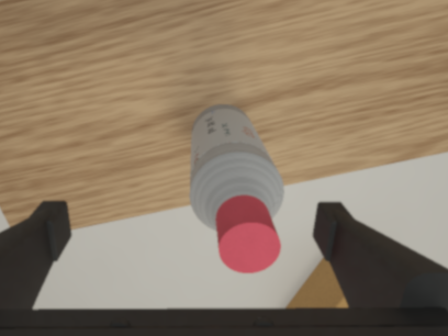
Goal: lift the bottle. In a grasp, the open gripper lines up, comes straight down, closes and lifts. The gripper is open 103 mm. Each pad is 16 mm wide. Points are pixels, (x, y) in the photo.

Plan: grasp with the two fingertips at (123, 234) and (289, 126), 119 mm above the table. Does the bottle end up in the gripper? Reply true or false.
false
